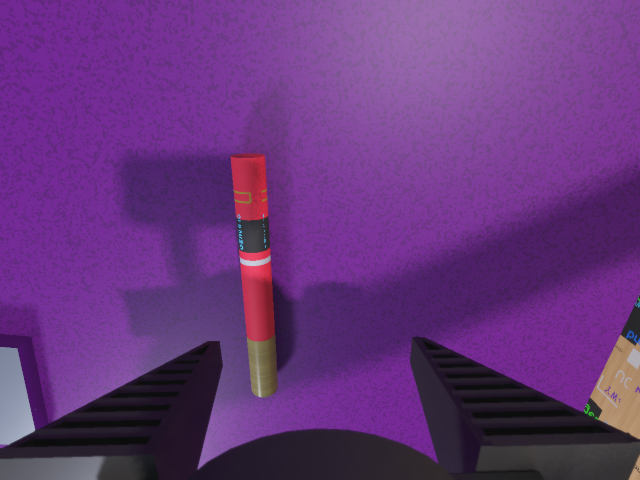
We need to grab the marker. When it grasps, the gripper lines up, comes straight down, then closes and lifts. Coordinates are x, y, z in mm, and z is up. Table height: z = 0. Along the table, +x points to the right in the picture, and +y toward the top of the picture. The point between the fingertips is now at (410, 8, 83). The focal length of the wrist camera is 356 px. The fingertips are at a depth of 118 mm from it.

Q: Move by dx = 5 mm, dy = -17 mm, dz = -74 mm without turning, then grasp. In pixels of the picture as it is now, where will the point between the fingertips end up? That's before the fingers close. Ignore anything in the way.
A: (324, 286)

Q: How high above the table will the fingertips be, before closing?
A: 9 mm

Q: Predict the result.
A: A finger hits the marker on the way in.
